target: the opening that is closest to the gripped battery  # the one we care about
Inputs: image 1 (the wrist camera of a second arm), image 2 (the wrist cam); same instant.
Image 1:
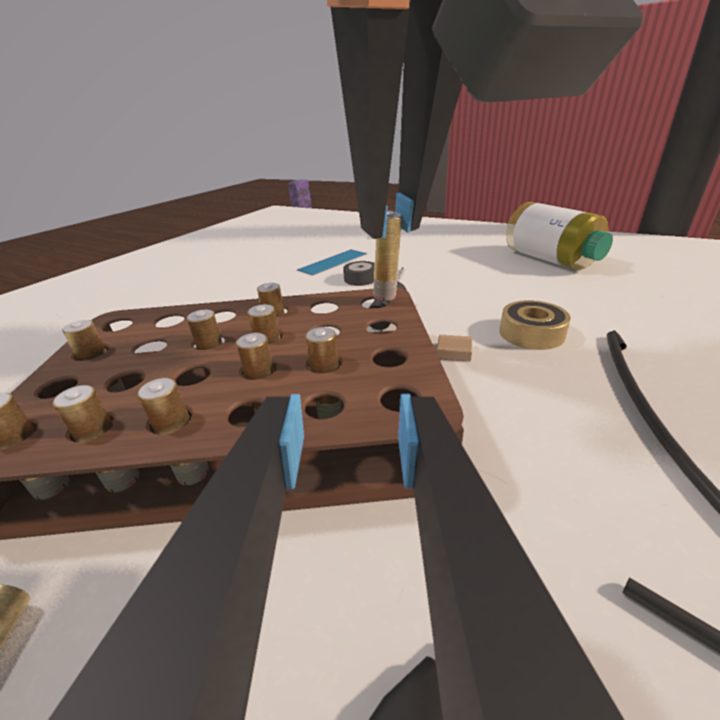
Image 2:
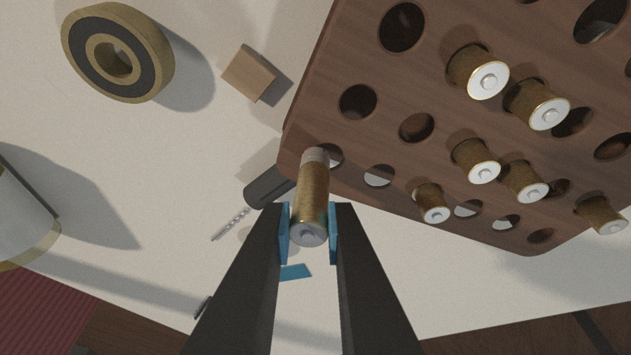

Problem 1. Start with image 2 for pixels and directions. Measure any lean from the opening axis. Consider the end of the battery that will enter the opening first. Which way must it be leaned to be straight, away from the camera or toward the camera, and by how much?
Toward the camera, 4.0°
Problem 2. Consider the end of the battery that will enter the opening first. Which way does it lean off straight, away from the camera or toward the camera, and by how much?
Away from the camera, 4.0°
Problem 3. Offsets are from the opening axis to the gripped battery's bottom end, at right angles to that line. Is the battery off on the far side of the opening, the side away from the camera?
No
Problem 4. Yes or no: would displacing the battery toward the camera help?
No
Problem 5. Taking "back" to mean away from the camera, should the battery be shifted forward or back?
back
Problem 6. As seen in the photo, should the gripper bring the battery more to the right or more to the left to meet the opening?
It should bring it more to the right.
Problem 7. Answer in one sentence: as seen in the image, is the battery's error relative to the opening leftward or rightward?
Its error is leftward.
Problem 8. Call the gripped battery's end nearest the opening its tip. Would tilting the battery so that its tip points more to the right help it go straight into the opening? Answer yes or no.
no
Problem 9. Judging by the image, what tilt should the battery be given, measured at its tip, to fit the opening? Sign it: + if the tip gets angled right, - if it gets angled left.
-3.1°
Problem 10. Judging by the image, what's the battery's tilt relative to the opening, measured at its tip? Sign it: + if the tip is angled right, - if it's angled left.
3.1°
